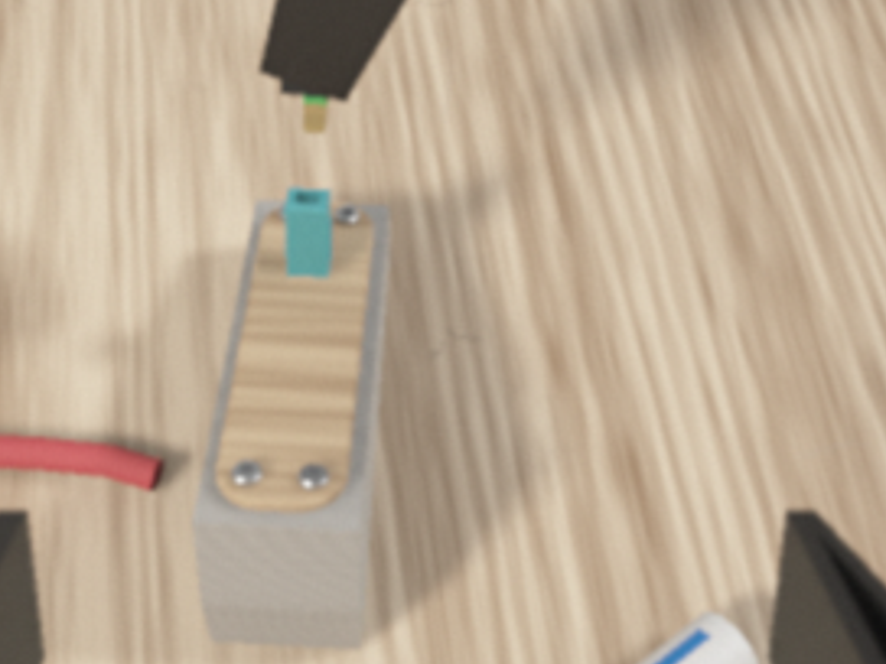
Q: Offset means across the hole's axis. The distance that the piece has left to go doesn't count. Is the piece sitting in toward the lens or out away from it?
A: out
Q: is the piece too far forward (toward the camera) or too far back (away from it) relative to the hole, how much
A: too far back, 4.4 mm
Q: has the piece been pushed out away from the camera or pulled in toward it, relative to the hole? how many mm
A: pushed out away from the camera, 4.4 mm
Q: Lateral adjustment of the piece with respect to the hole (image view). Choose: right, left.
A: Left
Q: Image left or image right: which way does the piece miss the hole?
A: Image right
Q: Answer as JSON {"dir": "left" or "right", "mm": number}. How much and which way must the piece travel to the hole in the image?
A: {"dir": "left", "mm": 1.5}
